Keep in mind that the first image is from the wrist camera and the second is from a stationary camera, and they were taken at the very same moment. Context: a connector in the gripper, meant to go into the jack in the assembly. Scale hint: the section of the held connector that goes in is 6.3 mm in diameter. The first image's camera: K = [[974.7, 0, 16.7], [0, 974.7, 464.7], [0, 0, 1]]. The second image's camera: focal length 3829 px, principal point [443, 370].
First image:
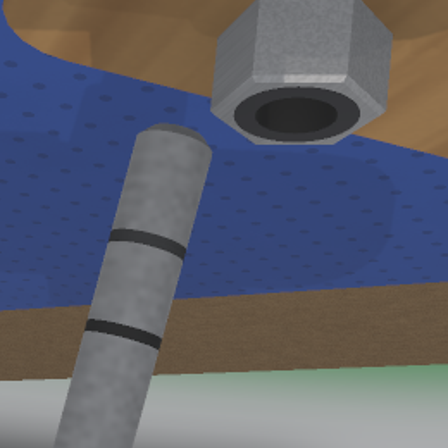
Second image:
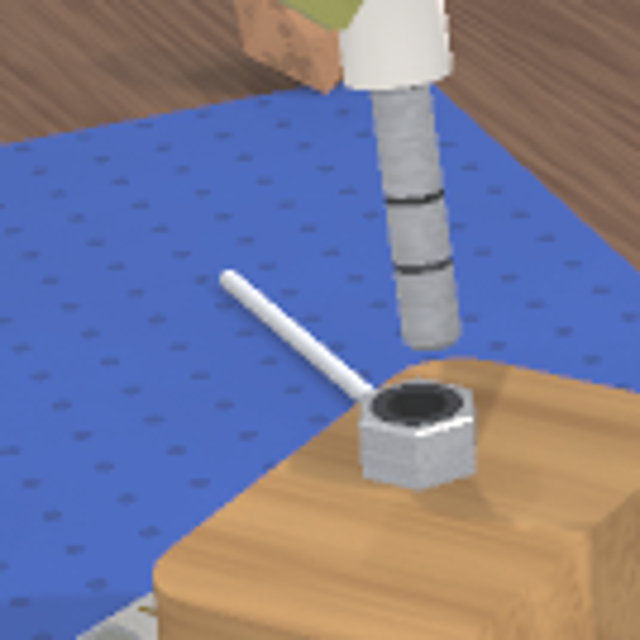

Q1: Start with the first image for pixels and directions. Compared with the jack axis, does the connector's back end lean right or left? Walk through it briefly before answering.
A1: Tip at [177, 134]
20 mm back along its center line: [113, 370]
If it were straight, that would be at [152, 374]
The difference has a component of 41.3 px left
At about 12.31 px/mm, that's 41.3 / 12.31 = 3.4 mm
Its back end leans asin(3.4 / 20) = 10° that way, so its tip points right
So: left

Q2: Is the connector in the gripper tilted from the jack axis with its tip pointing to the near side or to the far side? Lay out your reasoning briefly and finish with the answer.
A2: If it were straight, the connector would be seen about 66° from end-on
It's seen about 72° from end-on
Its back end leans 72 - 66 = 6° to the far side, so its tip points to the near side
So: near side

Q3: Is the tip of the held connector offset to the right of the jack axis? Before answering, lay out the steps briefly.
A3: Tip at [177, 134], jack at [295, 115]
Gap along the axis ≈ 2.4 mm
Pushed straight in, it lands at [180, 106]
Its miss has a component of 116.3 px left
Scale that way ≈ 12.48 px/mm
Offset = 116.3 / 12.48 = 9.3 mm
So: no
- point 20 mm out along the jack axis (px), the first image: [273, 356]
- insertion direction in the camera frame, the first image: [0.11, -0.99, 0.08]
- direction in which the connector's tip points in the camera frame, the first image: [0.26, -0.97, -0.04]
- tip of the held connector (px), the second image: [433, 345]
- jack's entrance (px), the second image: [416, 404]
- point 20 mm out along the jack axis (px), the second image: [406, 234]
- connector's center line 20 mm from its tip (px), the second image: [410, 167]
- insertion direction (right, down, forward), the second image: [0.05, 0.89, 0.44]
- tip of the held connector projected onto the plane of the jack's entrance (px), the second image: [434, 365]

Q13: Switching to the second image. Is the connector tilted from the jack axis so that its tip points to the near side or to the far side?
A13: near side

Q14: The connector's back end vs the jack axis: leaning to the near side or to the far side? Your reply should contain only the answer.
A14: far side
